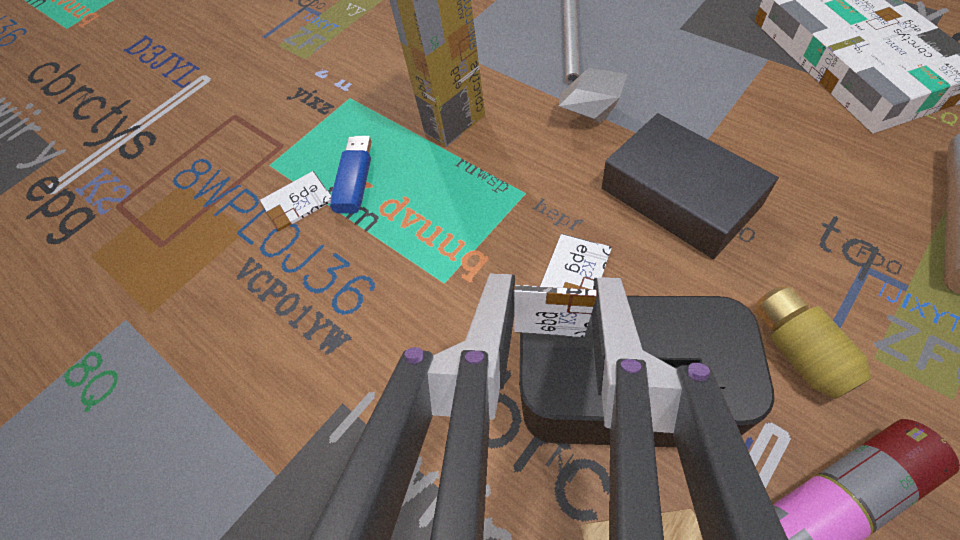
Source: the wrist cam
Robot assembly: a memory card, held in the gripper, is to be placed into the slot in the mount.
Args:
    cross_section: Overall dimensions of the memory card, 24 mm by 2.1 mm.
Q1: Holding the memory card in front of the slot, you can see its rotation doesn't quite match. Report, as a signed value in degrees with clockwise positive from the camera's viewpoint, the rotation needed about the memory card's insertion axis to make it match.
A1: -2 degrees
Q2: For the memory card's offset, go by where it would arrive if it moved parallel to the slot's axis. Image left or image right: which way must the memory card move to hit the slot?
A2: Image right
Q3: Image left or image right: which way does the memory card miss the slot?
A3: Image left
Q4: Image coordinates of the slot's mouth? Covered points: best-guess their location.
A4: (662, 362)
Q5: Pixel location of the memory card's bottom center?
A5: (549, 332)
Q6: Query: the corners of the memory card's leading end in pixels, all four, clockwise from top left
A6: (514, 326), (584, 331), (584, 337), (514, 332)
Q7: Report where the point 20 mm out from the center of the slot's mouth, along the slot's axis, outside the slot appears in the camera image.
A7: (675, 338)
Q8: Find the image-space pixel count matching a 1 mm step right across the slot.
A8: 3.2
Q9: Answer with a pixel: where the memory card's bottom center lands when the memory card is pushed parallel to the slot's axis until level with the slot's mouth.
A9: (548, 335)
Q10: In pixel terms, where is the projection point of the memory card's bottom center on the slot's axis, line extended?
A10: (664, 359)
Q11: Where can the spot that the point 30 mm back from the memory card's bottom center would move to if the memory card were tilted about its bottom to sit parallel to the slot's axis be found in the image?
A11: (549, 290)
